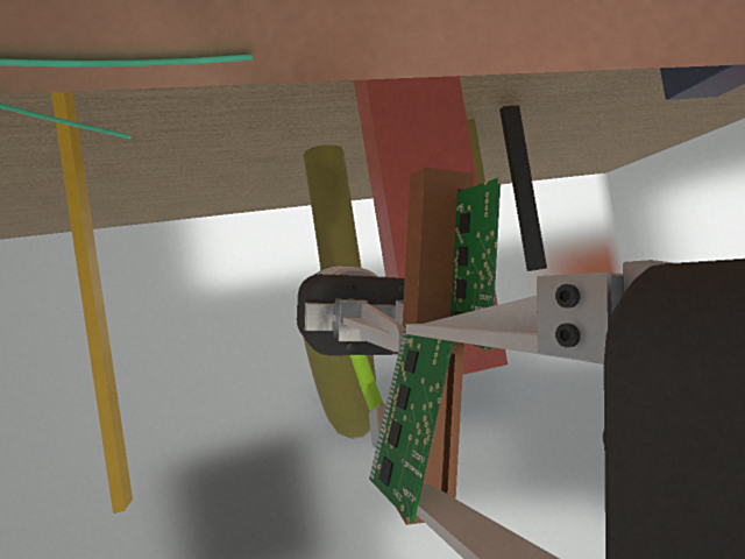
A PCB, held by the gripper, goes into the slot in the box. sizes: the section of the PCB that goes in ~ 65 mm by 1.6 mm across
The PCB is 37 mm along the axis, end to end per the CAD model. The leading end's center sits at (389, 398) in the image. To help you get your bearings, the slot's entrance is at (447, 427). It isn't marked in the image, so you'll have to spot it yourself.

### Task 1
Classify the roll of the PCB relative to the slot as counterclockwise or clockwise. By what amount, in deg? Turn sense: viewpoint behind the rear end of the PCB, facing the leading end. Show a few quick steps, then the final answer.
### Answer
Across its leading end, its midline runs from (371, 476) to (406, 325)
Matched to the slot, that would run from (387, 475) to (390, 323)
So it's rolled about 14° clockwise
=> clockwise, 14°
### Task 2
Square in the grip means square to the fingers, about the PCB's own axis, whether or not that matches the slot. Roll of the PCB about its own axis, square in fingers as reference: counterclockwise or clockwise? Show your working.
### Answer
Across its leading end, its midline runs from (371, 476) to (406, 325)
Square in the fingers, that would run from (387, 475) to (390, 323)
So it's rolled about 14° clockwise
=> clockwise
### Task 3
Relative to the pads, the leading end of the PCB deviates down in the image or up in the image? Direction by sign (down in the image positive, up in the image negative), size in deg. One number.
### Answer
0
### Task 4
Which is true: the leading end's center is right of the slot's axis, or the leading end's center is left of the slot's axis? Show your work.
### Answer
Leading end at (389, 398), slot at (447, 427)
Gap along the axis ≈ 5.4 mm
Pushed straight in, it lands at (385, 394)
Its miss has a component of 63.1 px left
Scale that way ≈ 2.13 px/mm
Offset = 63.1 / 2.13 = 29.6 mm
=> left
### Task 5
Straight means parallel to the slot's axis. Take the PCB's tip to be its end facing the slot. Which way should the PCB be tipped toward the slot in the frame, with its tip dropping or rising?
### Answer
rising
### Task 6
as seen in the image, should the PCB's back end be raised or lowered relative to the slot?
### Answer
it should be lowered.
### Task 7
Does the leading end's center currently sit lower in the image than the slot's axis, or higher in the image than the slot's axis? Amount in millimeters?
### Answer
higher, 17.3 mm
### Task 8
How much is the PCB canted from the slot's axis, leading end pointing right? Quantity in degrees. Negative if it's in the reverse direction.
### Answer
-6
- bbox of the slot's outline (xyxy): [440, 353, 455, 500]
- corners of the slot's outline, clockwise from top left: (448, 353), (455, 353), (447, 499), (440, 500)
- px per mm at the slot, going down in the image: 2.2
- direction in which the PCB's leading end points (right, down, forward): [-0.38, 0.04, 0.92]
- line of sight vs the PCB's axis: 28°
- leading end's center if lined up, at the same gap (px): (453, 431)
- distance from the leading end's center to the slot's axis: 34.3 mm
